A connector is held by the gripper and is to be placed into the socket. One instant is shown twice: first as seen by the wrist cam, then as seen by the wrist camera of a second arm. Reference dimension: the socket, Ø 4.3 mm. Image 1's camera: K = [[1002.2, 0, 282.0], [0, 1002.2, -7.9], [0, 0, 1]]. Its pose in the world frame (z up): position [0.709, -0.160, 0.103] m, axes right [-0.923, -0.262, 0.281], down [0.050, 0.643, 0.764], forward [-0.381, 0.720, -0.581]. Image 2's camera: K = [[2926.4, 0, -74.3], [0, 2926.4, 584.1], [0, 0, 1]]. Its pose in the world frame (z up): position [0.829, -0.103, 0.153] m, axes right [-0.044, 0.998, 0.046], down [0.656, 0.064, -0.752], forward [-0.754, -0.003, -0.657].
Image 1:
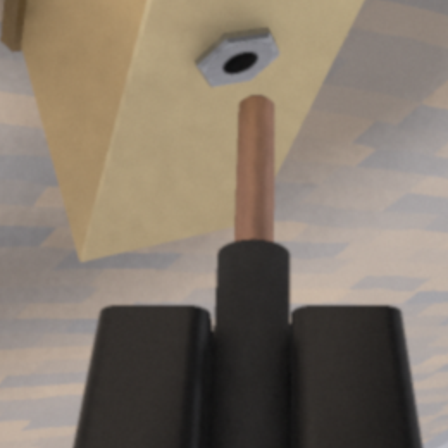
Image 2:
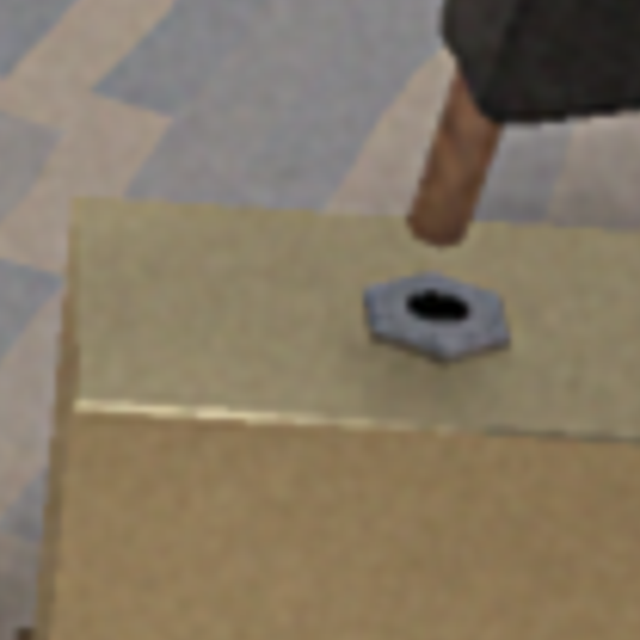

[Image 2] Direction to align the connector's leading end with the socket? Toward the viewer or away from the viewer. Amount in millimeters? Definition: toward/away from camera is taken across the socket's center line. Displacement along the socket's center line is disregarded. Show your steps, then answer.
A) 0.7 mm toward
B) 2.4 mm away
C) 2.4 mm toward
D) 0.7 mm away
Image 2: tip at (435, 229), socket at (438, 307)
Image 1: tip at (256, 101), socket at (240, 62)
Let g be the gap along the axis, d the offset away from image 2's camera, and s the offset to the right in image 2
s ≈ -1.0 mm
In image 2 it looks 4.9 mm out along the axis: 0.87 g + 0.5 d = 4.9
In image 1 it looks 0.0 mm across the axis (right is positive): 0.8 d - 0.6 s = 0.0
Solving: g = 6.1 mm, d = -0.7 mm
=> D

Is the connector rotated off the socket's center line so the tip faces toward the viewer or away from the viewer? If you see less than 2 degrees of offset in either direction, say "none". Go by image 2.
away

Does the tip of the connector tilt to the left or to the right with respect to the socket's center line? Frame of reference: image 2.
left
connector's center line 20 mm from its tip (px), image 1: (253, 274)
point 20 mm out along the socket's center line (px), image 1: (305, 217)
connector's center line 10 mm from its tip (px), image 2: (470, 126)
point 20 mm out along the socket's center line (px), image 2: (488, 29)
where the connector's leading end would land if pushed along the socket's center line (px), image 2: (421, 310)
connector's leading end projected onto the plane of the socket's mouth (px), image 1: (238, 57)
